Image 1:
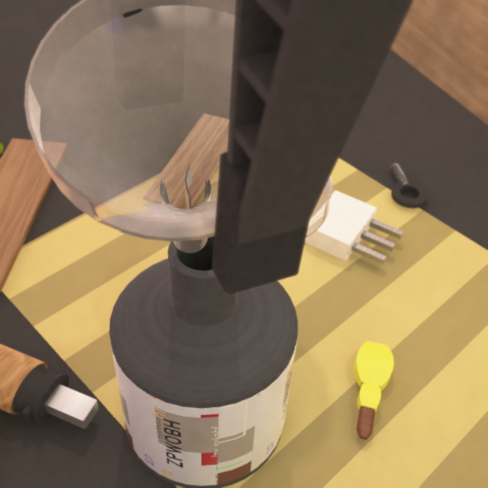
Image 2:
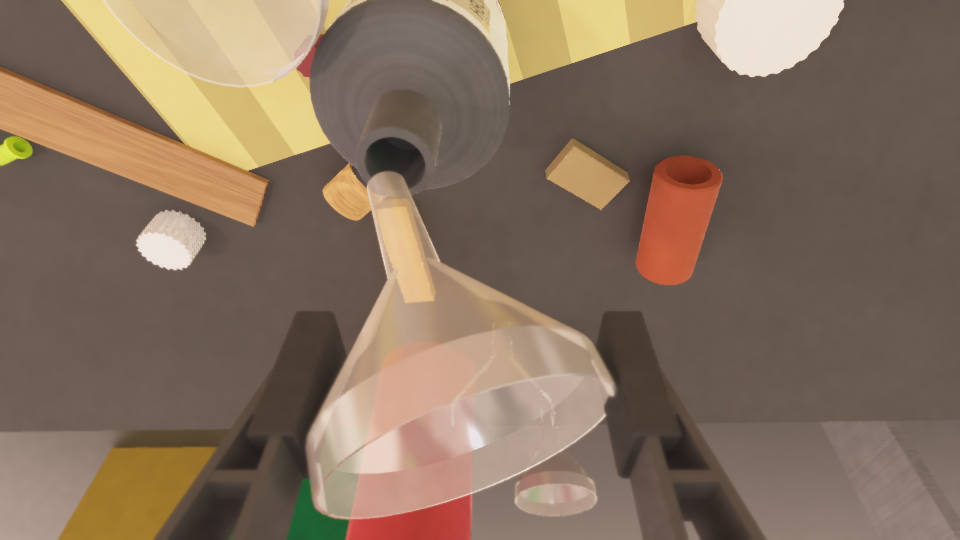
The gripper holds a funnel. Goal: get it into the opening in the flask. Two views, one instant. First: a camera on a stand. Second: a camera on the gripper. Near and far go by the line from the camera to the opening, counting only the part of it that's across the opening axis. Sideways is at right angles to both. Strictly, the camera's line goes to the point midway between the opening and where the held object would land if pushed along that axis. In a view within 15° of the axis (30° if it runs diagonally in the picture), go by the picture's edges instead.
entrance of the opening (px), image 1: (203, 250)
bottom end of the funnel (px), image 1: (190, 236)
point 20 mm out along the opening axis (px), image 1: (203, 207)
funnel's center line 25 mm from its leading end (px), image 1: (187, 204)
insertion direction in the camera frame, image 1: [-0.04, 0.70, 0.71]
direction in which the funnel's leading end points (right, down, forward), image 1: [-0.04, 0.38, 0.93]
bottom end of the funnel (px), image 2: (386, 186)
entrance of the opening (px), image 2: (395, 164)
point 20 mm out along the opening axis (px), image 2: (384, 203)
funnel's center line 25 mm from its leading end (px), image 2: (406, 246)
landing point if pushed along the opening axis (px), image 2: (389, 175)
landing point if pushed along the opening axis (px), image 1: (190, 249)
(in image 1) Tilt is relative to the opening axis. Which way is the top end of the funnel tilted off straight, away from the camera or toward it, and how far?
Toward the camera, 22 degrees
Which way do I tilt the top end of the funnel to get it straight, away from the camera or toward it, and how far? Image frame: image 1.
Away from the camera, 22 degrees
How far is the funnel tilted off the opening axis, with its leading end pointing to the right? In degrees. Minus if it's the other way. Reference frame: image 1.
1
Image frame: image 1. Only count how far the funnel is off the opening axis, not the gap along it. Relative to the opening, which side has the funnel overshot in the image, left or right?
Left
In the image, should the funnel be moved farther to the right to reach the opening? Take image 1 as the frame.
Yes
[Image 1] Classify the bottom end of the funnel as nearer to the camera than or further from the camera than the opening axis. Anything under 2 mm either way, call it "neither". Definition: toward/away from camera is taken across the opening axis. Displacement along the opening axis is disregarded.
neither
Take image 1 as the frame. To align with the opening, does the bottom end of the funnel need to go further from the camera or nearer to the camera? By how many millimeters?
nearer, 1 mm
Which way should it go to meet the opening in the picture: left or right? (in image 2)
Right
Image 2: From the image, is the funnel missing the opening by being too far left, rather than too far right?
Yes
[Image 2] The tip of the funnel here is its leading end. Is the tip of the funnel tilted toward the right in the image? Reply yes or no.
no
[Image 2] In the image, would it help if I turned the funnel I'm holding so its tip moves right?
Yes
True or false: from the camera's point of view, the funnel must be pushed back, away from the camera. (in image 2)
False
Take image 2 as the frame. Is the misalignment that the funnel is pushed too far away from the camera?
Yes
